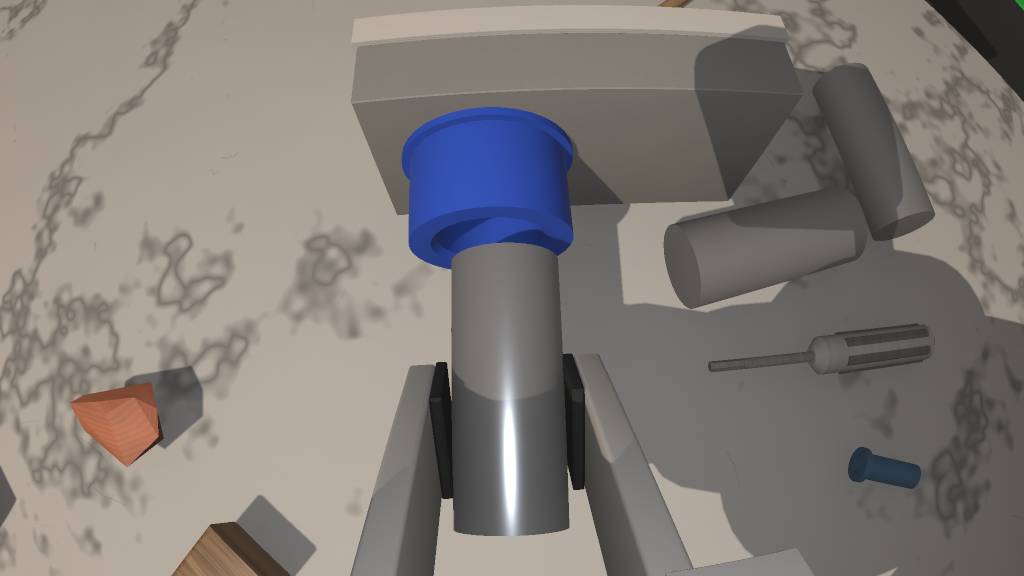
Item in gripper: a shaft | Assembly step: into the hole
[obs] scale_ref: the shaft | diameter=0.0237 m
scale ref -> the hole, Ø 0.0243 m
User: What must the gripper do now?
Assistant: Shift the shaft 2.8 mm left. Then slide it straight in.
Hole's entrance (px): (491, 243)
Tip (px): (504, 262)
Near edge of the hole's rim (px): (489, 220)
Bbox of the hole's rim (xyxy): [437, 220, 544, 262]
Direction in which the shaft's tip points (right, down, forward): [-0.03, -0.95, 0.30]
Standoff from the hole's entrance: 4.7 mm
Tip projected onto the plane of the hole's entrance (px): (503, 242)
